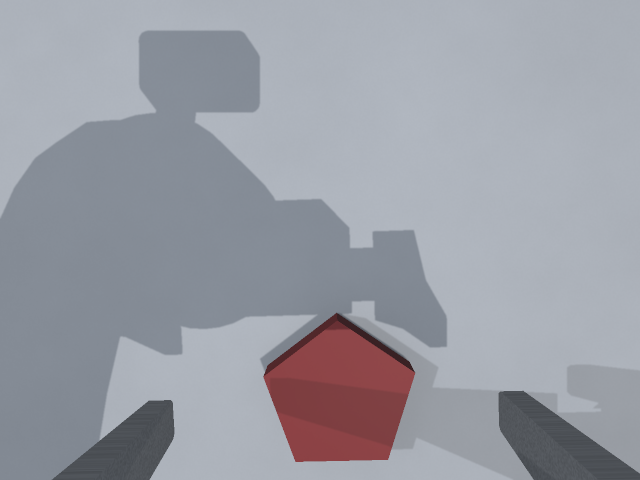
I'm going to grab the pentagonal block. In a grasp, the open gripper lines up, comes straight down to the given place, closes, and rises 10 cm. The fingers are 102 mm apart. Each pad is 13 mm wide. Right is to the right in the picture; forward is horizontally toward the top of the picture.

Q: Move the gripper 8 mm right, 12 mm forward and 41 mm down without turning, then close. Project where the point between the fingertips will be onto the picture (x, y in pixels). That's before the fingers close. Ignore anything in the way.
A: [353, 338]

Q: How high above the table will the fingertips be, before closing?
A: 7 mm

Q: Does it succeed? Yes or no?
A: No

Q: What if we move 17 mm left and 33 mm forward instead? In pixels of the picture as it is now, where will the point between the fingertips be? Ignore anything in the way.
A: [281, 310]

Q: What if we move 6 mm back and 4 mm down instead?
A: [334, 426]

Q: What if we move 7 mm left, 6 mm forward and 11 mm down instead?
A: [312, 380]
